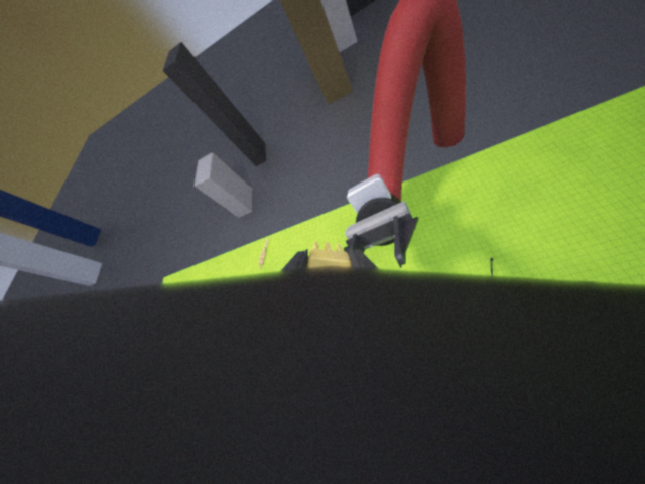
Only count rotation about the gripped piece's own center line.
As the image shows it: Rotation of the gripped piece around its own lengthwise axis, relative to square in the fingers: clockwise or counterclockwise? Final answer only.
clockwise
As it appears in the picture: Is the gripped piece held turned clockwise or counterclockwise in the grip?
clockwise
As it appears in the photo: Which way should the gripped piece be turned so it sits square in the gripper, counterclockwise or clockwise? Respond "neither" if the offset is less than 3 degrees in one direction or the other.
counterclockwise
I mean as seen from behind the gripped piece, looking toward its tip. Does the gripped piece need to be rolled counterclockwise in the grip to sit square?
yes
